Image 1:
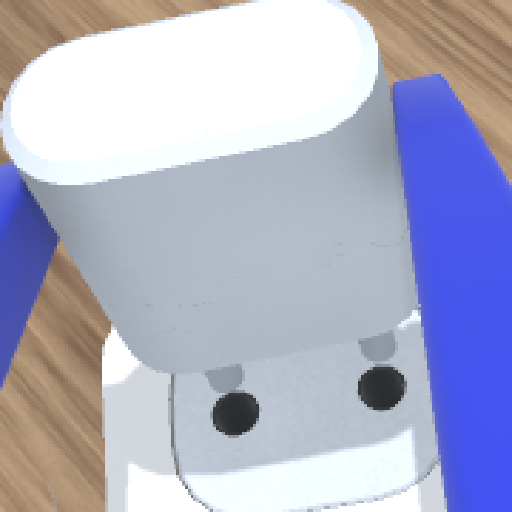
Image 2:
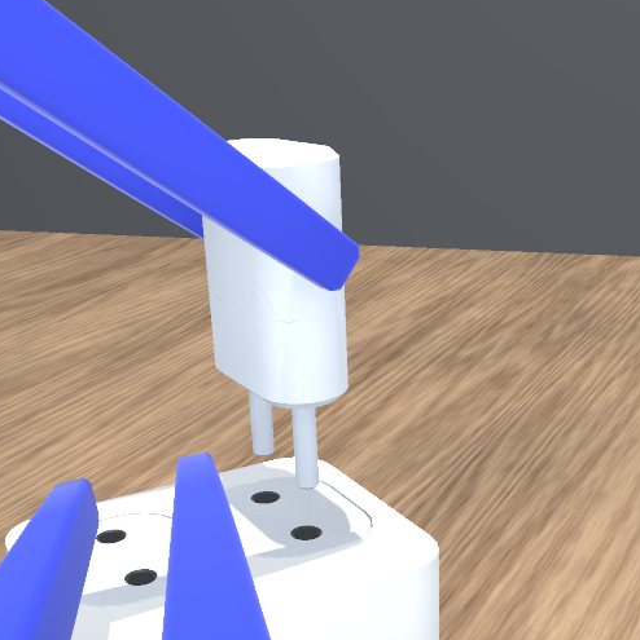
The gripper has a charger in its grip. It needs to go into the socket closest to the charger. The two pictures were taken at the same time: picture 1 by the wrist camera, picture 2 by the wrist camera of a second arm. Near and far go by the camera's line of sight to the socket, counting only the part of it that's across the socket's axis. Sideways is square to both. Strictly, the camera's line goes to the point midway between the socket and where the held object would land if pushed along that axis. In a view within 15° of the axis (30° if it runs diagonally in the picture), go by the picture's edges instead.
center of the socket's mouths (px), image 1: (308, 400)
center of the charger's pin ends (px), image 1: (303, 363)
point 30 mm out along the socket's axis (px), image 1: (262, 293)
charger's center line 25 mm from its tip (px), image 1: (263, 267)
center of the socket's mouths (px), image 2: (285, 514)
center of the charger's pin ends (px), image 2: (285, 468)
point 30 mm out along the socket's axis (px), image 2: (276, 374)
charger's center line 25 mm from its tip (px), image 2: (277, 348)
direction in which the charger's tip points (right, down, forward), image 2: [0.09, 0.92, 0.38]
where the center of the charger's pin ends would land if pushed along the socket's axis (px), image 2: (288, 516)
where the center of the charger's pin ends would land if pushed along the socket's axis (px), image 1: (317, 398)
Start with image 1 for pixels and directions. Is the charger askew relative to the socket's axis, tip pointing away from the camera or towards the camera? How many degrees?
0.2° away
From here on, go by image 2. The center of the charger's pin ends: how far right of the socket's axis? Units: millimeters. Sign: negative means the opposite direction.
0.6
